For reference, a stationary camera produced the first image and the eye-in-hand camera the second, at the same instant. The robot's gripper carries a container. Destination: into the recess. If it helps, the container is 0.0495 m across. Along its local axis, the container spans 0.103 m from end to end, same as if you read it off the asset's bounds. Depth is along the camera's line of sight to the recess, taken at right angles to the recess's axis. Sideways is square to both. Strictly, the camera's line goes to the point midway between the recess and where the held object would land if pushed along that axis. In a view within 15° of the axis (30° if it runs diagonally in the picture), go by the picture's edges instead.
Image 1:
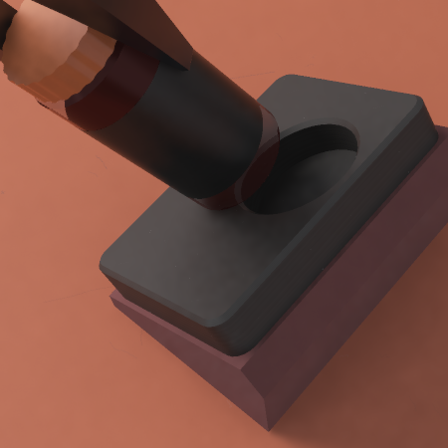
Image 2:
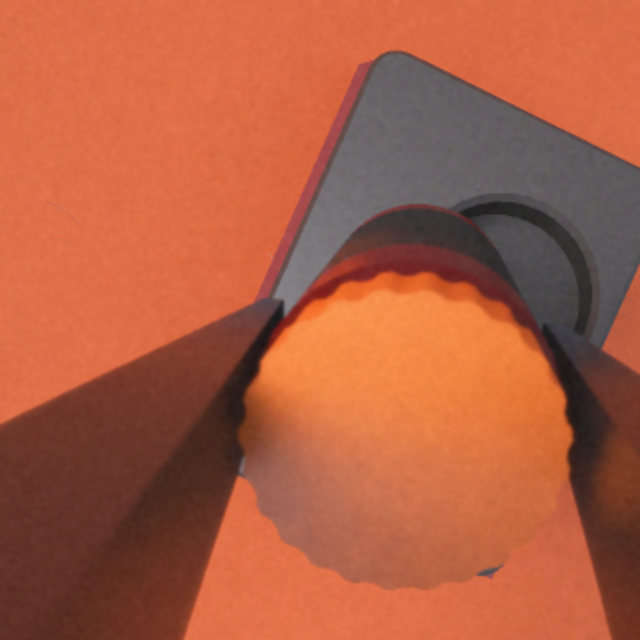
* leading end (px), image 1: [235, 158]
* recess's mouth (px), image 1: [296, 164]
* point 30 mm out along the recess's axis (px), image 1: [262, 109]
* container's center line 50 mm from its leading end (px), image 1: [154, 100]
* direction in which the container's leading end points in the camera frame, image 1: [0.55, 0.33, 0.77]
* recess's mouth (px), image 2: [503, 293]
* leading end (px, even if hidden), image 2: [419, 295]
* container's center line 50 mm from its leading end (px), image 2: [415, 347]
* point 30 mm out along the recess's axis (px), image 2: [522, 276]
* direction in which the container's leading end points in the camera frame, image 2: [-0.02, -0.39, 0.92]
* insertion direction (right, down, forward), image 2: [-0.08, -0.05, 1.00]
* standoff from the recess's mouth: 9 mm
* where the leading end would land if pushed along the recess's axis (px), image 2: [418, 300]
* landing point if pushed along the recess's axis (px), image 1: [245, 174]
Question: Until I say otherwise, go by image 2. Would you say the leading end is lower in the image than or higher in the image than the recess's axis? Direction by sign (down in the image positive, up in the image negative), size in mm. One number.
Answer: 2
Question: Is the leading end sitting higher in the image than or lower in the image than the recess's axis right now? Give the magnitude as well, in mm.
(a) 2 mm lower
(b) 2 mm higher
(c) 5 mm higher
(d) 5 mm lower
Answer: a
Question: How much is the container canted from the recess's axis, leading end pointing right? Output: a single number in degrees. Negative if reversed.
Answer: 3
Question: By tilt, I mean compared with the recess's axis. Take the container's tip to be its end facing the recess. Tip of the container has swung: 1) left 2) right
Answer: 2
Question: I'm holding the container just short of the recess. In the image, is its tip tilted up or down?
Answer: Up
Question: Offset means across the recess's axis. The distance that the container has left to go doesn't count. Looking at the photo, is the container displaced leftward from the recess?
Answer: Yes
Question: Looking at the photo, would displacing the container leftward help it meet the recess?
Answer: No
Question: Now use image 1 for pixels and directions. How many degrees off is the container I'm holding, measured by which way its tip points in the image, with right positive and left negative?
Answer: 15°
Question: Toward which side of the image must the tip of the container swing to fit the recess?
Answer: Left
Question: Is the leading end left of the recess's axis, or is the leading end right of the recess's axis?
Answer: left
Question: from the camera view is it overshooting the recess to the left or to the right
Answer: to the left
